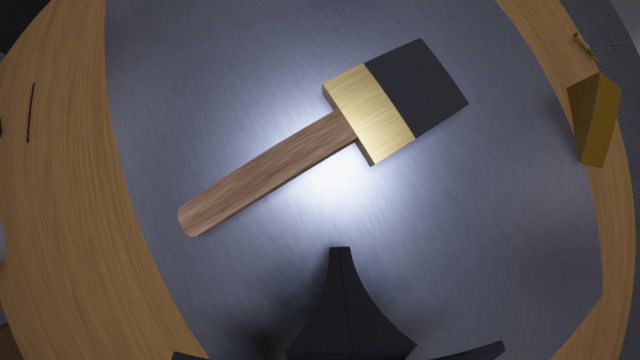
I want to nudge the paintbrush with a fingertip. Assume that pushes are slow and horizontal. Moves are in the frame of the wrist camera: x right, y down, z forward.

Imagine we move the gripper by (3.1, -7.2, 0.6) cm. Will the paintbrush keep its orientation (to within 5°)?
No

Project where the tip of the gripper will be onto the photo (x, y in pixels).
(393, 120)

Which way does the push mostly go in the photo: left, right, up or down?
up

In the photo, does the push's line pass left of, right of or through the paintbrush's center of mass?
Right of it

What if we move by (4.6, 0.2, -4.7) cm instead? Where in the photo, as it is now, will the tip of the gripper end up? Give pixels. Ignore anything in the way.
(465, 289)

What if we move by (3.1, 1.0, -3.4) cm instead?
(417, 300)

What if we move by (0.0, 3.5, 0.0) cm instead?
(337, 315)

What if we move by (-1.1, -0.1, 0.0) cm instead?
(316, 255)

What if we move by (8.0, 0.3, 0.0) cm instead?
(472, 251)

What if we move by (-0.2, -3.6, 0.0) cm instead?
(334, 186)
